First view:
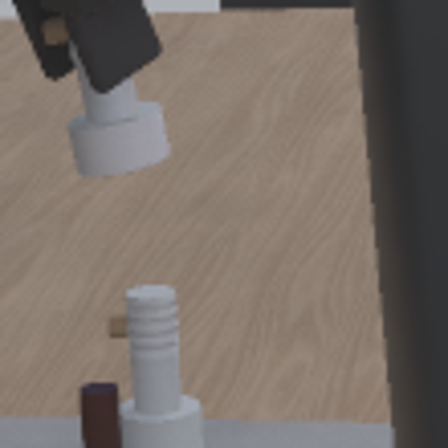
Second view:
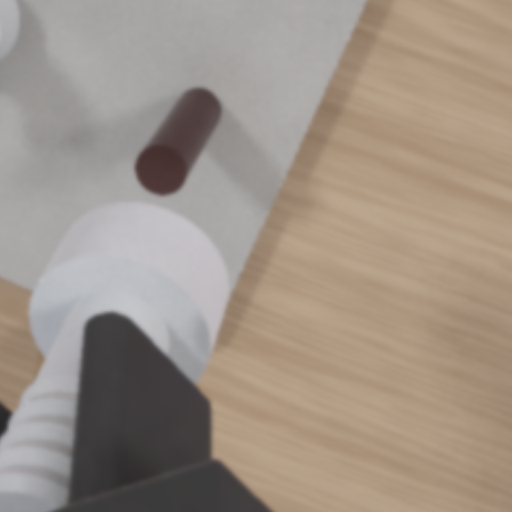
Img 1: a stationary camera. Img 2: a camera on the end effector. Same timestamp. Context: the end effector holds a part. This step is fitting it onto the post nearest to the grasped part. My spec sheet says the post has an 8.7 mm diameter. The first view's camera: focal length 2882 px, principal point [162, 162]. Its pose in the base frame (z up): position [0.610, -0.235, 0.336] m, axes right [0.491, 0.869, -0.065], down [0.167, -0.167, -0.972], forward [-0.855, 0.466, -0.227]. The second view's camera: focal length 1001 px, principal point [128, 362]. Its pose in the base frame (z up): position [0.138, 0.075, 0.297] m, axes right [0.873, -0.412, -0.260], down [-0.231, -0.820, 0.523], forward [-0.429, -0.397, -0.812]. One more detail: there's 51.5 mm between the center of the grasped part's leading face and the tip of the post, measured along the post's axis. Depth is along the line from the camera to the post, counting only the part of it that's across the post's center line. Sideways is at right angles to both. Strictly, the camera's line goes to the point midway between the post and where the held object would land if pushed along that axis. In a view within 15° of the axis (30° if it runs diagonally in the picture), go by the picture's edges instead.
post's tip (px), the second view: [160, 170]
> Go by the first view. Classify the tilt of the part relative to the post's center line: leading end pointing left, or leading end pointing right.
right
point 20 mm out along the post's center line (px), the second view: [128, 221]
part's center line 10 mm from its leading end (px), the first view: [113, 117]
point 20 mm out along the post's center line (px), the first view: [91, 298]
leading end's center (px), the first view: [123, 163]
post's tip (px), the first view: [98, 388]
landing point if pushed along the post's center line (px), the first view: [140, 398]
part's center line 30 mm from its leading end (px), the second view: [60, 466]
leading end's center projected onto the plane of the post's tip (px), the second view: [225, 125]
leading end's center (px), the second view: [142, 277]
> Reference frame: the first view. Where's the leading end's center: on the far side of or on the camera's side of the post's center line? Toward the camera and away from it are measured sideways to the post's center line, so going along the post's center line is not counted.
camera's side
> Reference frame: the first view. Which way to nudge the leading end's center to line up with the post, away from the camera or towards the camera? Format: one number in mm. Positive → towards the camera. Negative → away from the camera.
-9.9
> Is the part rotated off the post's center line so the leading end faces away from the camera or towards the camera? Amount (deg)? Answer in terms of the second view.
towards, 7.2 deg
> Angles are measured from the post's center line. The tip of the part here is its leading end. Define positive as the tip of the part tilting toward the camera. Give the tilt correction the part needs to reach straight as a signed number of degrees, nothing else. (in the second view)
-7.2
